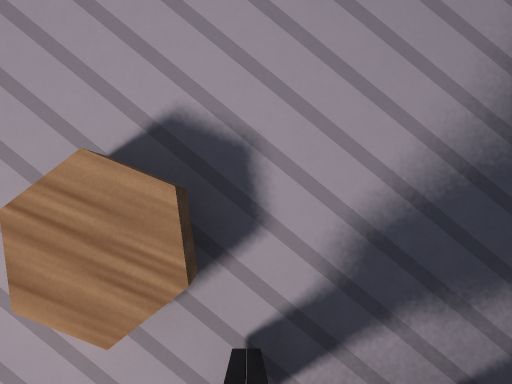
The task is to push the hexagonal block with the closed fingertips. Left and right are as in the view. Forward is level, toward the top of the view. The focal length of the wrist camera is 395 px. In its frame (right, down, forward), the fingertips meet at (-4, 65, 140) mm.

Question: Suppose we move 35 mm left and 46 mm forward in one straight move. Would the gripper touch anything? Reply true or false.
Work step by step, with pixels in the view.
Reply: Path of the gripper's tip: (246, 375) to (147, 247)
Height above the table: 4 mm to 4 mm
After 28 mm, a finger hits the hexagonal block at (171, 299).
Answer: true
